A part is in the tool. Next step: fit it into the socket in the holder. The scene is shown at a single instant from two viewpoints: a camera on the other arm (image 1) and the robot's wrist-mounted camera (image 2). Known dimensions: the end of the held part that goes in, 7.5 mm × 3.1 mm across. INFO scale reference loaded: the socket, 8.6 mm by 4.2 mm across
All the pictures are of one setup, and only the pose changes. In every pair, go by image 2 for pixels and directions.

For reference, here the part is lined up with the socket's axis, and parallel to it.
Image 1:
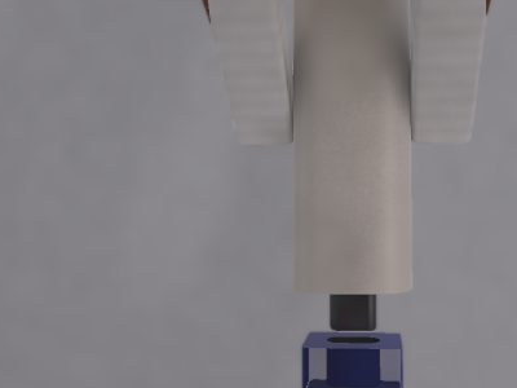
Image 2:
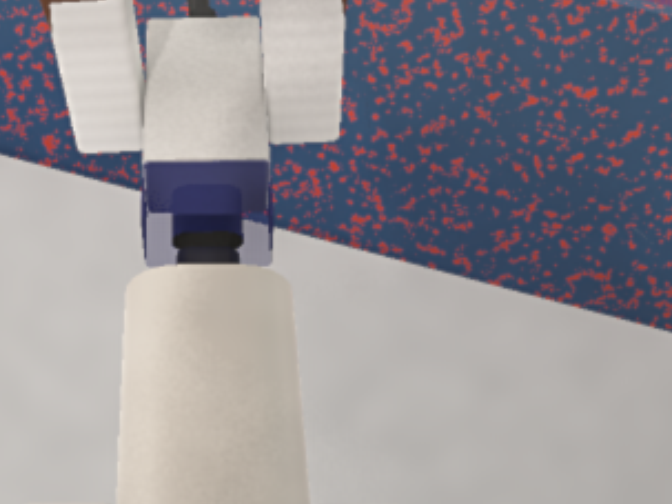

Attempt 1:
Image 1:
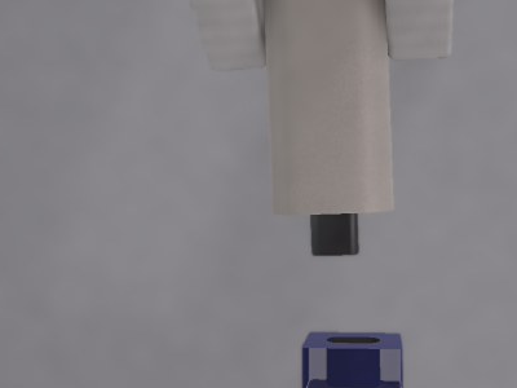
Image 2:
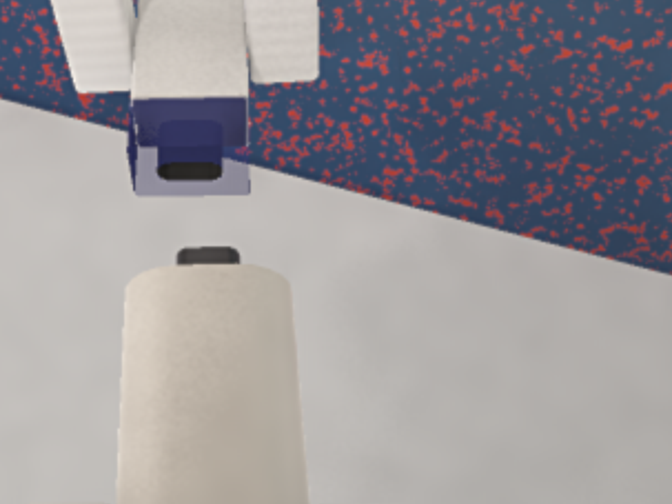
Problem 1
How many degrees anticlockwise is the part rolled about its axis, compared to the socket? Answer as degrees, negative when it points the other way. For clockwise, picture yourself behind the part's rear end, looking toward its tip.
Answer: -0.1

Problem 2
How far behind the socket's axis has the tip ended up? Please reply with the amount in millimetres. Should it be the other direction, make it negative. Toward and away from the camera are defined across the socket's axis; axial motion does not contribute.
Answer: -3

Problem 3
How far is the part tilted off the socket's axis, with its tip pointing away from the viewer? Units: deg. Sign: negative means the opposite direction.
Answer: 2.4

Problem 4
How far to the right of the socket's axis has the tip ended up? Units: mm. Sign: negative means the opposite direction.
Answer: 2

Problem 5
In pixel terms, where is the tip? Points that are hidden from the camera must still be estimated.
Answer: (207, 253)

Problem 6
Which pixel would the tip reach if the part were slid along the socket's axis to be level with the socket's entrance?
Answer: (209, 158)

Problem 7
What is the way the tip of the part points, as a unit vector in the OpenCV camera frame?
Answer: [0.03, -0.74, 0.68]

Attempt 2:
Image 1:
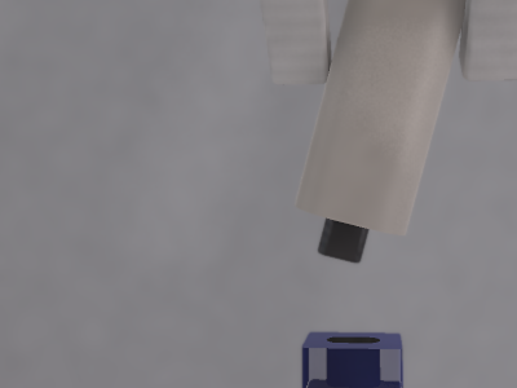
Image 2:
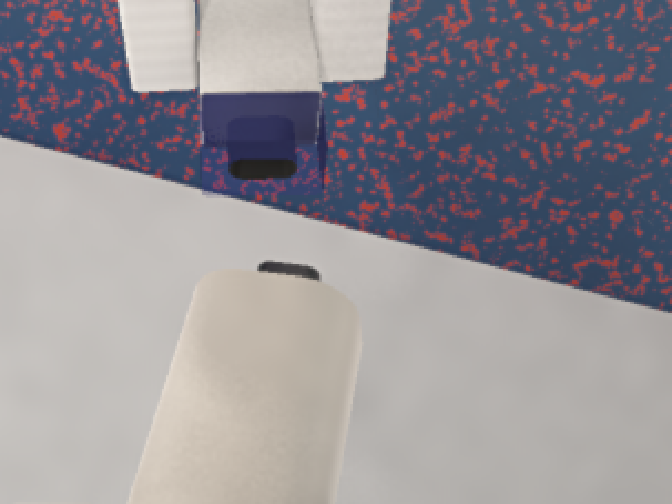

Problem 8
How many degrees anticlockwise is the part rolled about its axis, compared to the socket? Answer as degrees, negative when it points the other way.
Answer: 8.3

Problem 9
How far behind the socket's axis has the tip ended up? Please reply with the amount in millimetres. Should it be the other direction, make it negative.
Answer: 3

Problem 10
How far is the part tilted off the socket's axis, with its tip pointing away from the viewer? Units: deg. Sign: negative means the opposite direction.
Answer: 5.2

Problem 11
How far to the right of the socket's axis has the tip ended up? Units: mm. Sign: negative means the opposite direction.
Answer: 2

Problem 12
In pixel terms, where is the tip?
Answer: (289, 271)

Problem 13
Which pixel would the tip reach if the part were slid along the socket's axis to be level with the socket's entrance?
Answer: (282, 184)

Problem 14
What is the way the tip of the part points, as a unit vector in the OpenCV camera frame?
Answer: [0.30, -0.67, 0.68]

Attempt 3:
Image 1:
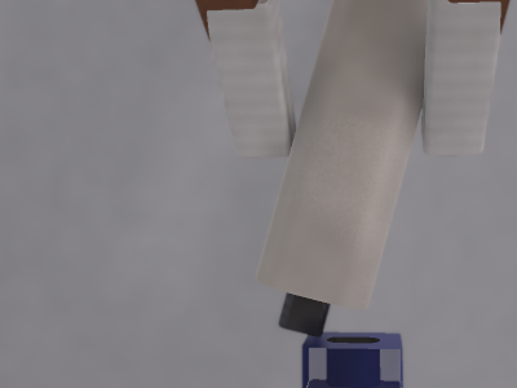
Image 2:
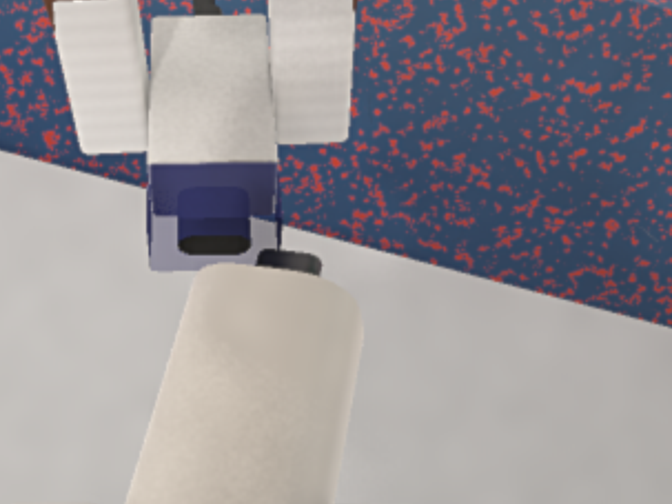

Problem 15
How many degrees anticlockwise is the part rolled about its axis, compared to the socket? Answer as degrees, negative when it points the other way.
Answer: 10.4

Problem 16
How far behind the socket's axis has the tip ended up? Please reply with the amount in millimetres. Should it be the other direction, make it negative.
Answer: 2

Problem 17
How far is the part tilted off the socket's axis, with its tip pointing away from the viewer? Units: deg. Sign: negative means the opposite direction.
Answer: -0.5

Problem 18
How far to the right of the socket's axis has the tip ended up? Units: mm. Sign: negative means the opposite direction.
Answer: 9

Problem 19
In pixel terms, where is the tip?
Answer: (290, 257)

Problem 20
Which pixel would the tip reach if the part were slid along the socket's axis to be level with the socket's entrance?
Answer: (289, 249)

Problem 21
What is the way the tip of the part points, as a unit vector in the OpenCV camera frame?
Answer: [0.29, -0.73, 0.61]
